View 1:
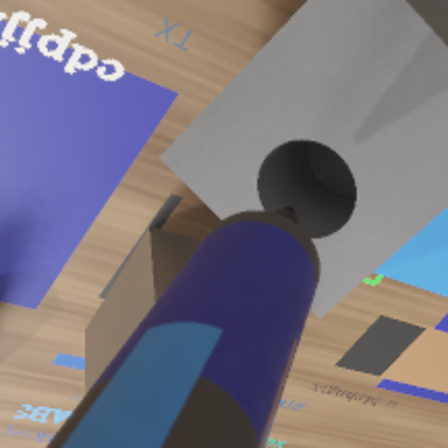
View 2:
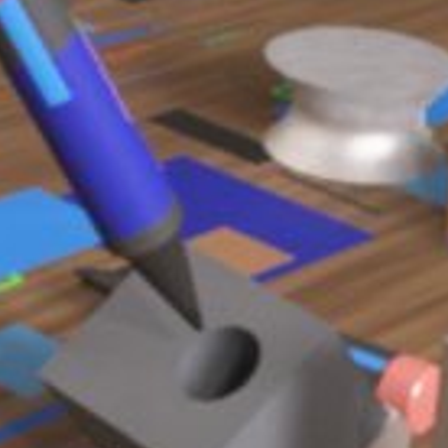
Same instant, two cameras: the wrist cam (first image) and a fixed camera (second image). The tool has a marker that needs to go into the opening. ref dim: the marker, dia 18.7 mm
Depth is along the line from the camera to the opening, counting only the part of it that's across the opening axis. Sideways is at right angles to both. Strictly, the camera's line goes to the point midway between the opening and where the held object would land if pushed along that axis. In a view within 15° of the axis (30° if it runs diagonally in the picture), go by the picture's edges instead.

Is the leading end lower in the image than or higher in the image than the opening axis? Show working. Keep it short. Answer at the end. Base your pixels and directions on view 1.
Leading end at (289, 211), opening at (306, 190)
Gap along the axis ≈ 12.2 mm
Pushed straight in, it lands at (310, 193)
Its miss has a component of 3.5 px toward the bottom of the picture
Scale that way ≈ 4.79 px/mm
Offset = 3.5 / 4.79 = 0.7 mm
Answer: lower

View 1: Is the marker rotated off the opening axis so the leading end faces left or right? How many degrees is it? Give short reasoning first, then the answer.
Leading end at (289, 211)
50 mm back along its center line: (233, 317)
If it were straight, that would be at (163, 318)
The difference has a component of 68.0 px right
At about 7.02 px/mm, that's 68.0 / 7.02 = 9.7 mm
Its tail end leans asin(9.7 / 50) = 11° that way, so its leading end points left
Answer: left, 11°
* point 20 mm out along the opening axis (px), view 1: (270, 219)
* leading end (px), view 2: (200, 329)
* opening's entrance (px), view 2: (219, 363)
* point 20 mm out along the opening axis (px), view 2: (182, 311)
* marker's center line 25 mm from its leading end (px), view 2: (154, 246)
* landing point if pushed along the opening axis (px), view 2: (221, 360)
